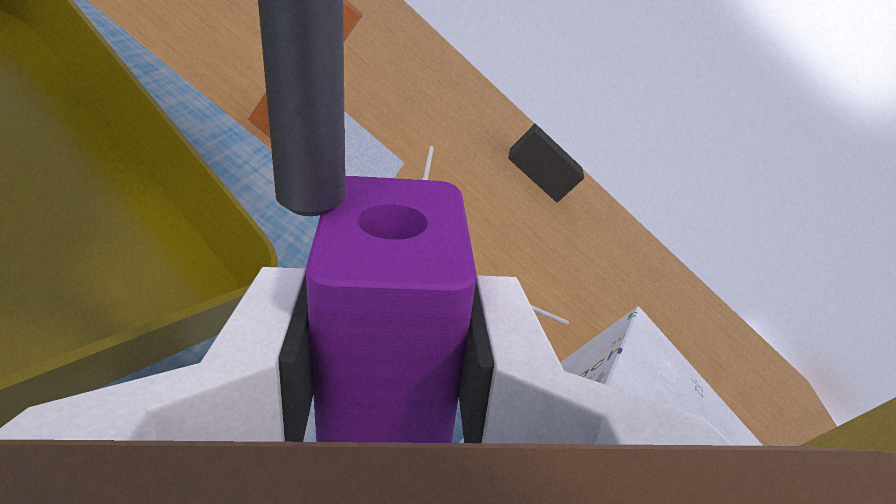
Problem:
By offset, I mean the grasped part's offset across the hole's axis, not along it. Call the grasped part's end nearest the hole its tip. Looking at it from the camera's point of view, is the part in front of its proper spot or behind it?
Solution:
behind
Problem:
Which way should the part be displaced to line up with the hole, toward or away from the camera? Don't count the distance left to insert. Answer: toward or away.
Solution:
toward
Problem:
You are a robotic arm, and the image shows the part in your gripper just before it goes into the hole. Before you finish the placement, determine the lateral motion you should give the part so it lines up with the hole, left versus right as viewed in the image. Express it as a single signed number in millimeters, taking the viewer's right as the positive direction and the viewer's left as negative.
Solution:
+11.9 mm
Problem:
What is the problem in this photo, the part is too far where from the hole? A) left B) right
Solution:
A
